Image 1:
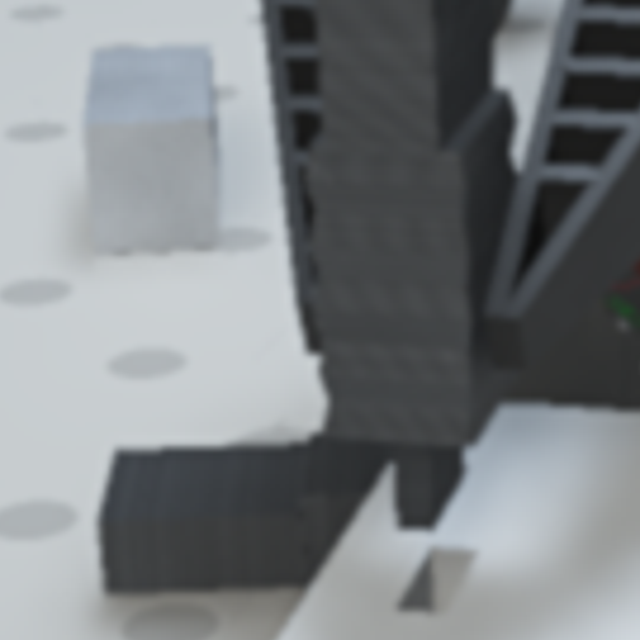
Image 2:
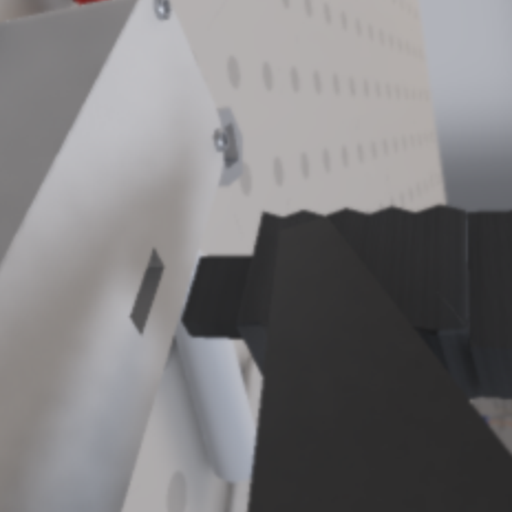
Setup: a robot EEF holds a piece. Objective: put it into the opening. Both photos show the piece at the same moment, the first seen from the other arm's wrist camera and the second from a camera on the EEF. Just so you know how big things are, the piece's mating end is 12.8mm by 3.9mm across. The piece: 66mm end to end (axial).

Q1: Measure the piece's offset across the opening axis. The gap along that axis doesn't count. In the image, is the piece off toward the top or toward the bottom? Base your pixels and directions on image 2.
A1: Bottom
